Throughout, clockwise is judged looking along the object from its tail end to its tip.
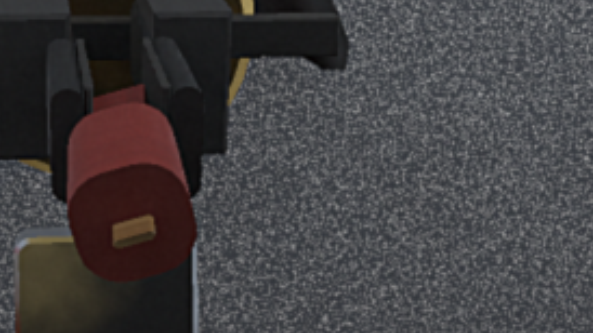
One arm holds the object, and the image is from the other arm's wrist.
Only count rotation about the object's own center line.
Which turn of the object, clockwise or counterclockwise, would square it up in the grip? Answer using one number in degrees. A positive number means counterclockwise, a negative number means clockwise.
16
